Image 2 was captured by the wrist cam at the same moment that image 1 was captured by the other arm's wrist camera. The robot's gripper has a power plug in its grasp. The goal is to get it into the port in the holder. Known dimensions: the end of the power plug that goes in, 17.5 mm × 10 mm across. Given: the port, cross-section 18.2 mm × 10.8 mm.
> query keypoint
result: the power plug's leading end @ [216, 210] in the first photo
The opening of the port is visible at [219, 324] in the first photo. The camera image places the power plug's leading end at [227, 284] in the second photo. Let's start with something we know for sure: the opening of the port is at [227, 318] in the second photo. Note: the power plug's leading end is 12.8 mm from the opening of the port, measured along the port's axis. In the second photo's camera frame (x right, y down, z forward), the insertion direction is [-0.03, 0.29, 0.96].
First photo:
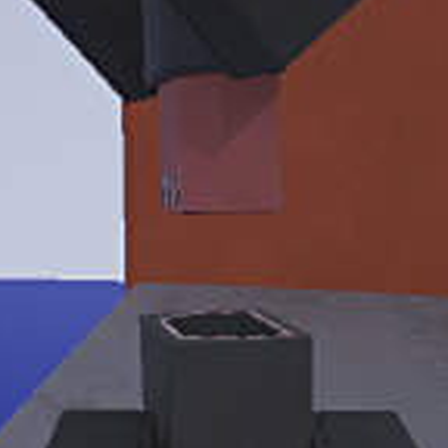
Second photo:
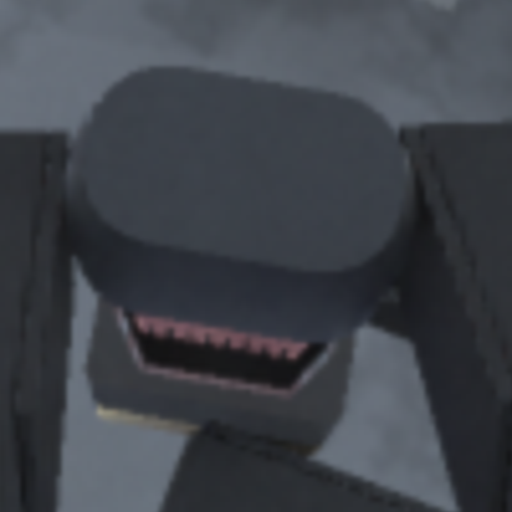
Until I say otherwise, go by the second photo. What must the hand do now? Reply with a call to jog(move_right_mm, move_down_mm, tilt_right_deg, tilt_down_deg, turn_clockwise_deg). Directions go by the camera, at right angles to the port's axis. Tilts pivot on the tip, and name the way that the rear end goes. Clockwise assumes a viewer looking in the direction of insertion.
jog(0.3, 0.1, 0, 0, 0)
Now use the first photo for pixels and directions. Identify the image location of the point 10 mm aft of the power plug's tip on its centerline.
[213, 120]
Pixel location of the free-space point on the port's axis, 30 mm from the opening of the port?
[212, 56]
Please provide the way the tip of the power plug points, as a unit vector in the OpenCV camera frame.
[0.03, 0.96, 0.26]
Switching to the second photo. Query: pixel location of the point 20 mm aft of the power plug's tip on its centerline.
[237, 221]
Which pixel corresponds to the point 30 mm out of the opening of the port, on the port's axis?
[240, 233]
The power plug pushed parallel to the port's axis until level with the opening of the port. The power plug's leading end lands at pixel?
[223, 316]
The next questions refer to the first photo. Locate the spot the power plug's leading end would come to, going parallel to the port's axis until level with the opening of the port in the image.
[218, 324]
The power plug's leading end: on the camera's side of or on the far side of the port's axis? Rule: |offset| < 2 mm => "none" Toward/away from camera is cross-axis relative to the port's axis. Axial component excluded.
none
